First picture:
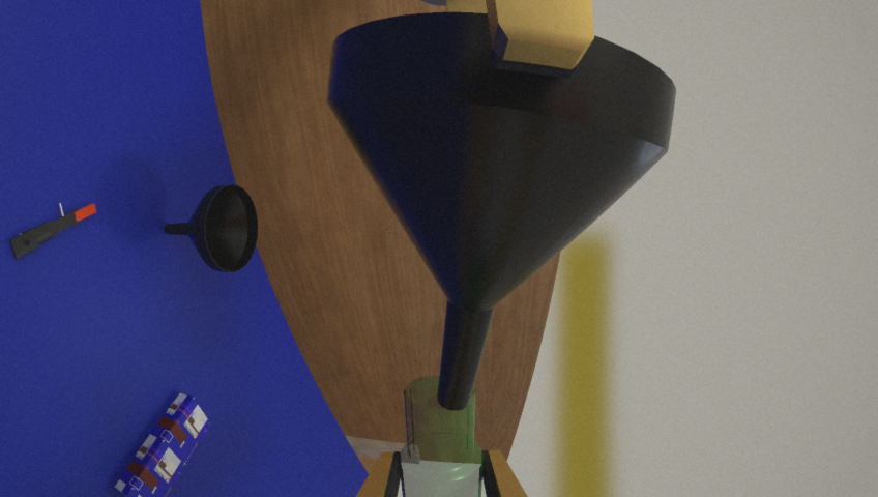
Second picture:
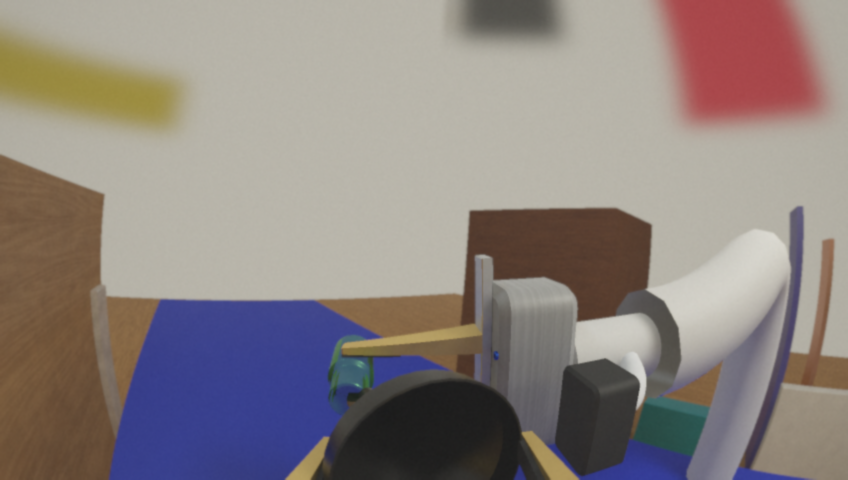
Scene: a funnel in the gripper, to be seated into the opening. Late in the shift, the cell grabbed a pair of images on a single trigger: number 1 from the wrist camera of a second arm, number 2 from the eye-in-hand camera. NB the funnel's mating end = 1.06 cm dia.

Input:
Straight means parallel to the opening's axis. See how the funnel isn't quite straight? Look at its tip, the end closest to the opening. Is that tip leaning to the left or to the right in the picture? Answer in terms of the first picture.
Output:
Left
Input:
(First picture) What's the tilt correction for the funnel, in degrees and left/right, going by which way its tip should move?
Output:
8° right
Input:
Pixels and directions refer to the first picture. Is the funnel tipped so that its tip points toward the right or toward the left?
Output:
Its tip points toward the left.
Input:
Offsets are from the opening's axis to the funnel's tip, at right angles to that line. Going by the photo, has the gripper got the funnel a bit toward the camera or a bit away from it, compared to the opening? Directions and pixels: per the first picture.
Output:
A bit toward the camera, 10 mm.
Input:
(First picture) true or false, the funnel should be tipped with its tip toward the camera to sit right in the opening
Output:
true
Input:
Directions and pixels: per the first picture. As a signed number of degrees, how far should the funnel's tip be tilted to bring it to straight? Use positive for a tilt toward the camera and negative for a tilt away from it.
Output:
+16°
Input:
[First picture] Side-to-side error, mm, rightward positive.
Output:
4 mm
